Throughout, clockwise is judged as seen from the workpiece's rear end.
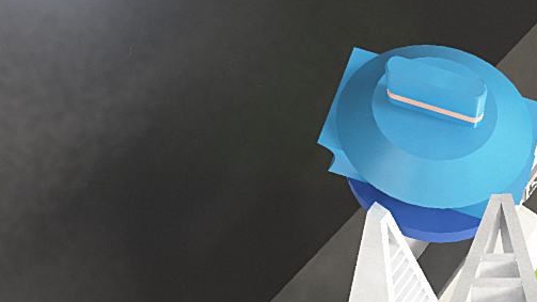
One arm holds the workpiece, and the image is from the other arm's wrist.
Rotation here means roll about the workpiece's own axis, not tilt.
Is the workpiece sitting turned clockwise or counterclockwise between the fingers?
Clockwise
